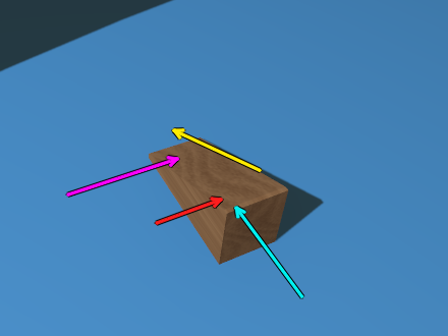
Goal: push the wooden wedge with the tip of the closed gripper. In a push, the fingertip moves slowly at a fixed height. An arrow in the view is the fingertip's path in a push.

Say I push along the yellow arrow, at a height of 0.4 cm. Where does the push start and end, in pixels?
From (259, 170) to (174, 130)

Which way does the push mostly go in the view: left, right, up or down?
left

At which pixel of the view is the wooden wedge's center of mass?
(220, 195)

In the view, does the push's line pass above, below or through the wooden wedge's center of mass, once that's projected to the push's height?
Above it

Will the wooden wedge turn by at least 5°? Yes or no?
Yes
